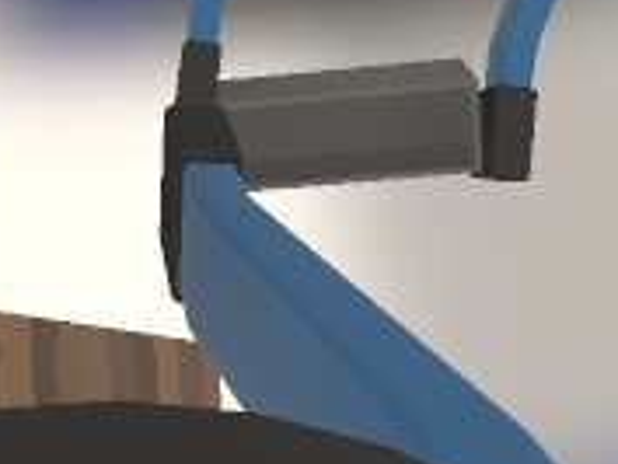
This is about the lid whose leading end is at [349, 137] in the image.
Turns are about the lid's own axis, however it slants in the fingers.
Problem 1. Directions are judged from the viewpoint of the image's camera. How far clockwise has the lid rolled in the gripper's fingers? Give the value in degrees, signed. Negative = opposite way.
-13.5
